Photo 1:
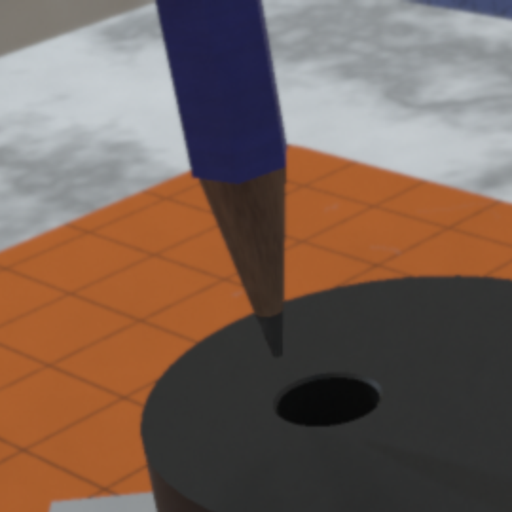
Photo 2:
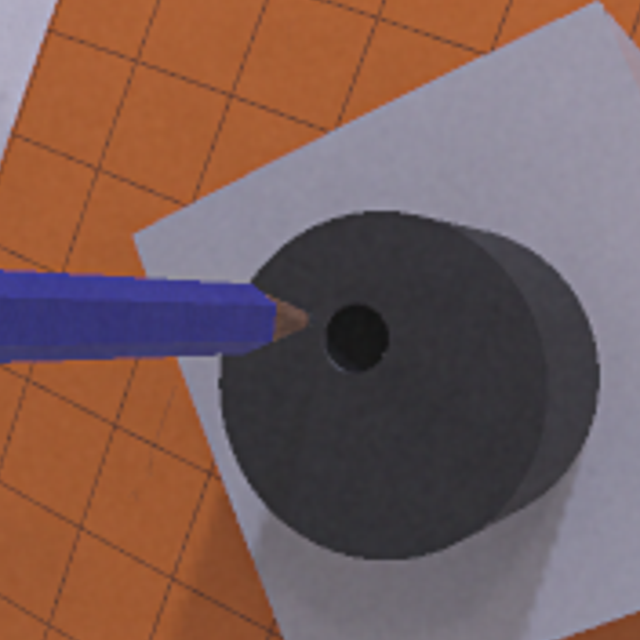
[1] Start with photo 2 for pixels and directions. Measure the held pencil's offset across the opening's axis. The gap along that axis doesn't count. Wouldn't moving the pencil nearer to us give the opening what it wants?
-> Yes

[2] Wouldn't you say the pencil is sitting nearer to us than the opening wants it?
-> No

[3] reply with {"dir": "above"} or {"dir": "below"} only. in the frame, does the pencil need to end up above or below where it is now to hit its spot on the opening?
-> {"dir": "below"}

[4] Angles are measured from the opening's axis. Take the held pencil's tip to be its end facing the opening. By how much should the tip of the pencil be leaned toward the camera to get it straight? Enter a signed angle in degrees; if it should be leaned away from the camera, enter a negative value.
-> -3°

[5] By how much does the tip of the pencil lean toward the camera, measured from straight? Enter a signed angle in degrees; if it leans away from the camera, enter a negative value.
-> 3°

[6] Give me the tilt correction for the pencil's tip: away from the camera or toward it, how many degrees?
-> Away from the camera, 3°
